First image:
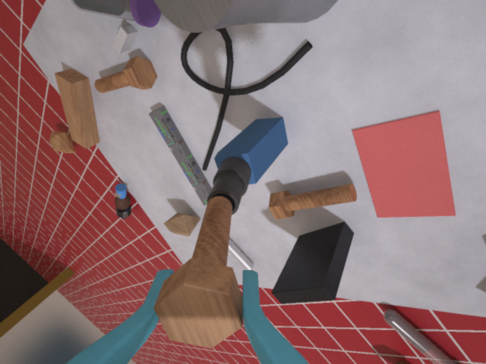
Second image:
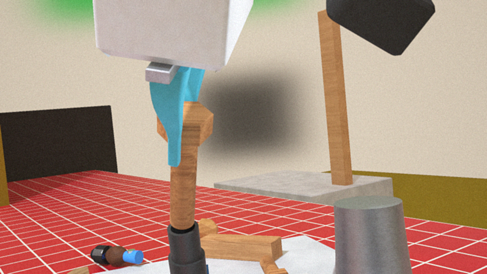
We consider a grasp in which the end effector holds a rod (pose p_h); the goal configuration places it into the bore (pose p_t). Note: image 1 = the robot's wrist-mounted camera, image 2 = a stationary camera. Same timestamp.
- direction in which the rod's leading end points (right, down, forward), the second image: [-0.09, 0.84, 0.54]
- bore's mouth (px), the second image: (182, 227)

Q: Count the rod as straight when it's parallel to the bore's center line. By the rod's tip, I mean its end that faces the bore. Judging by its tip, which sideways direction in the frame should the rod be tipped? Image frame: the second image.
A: Right

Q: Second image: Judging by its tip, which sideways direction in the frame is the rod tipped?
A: Left
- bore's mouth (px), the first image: (222, 203)
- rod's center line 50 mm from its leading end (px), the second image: (184, 155)
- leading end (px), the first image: (219, 207)
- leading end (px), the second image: (182, 220)
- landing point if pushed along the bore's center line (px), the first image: (221, 203)
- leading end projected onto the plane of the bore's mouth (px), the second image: (182, 226)
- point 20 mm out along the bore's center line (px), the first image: (214, 225)
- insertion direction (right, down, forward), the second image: [0.06, 0.93, 0.37]

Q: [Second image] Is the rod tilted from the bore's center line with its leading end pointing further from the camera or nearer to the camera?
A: further

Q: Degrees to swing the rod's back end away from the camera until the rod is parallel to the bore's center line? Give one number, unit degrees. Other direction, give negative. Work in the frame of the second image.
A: +12

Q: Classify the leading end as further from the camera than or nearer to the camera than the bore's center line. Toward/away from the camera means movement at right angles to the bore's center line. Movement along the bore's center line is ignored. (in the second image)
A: further

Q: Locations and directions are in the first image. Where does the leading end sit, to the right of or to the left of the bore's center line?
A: left

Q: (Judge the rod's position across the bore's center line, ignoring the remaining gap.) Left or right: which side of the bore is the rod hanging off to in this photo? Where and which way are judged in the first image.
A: left

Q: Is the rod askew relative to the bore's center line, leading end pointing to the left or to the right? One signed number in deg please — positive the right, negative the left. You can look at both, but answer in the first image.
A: -5

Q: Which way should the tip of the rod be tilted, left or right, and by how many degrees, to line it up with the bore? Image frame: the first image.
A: Right, 5 degrees

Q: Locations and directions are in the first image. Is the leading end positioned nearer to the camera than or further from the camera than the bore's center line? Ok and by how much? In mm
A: further, 1 mm
